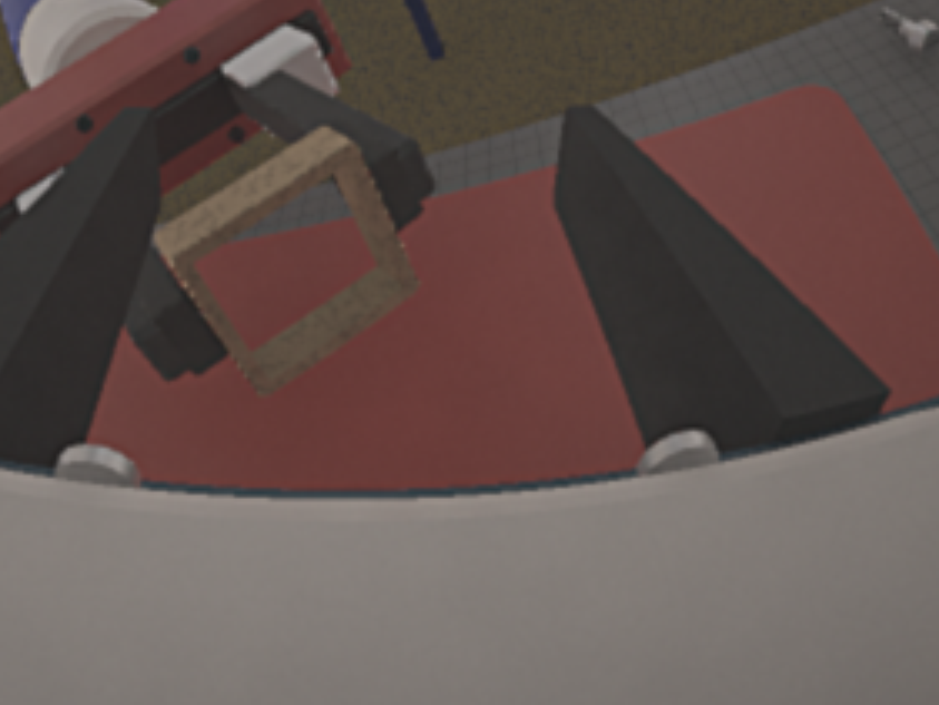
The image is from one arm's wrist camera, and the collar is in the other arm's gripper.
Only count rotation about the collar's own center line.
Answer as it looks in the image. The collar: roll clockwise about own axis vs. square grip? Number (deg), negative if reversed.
2

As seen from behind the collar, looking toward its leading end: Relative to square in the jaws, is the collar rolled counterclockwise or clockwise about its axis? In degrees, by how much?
counterclockwise, 2 deg

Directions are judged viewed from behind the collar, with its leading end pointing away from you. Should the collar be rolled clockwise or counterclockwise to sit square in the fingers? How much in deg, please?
clockwise, 2 deg
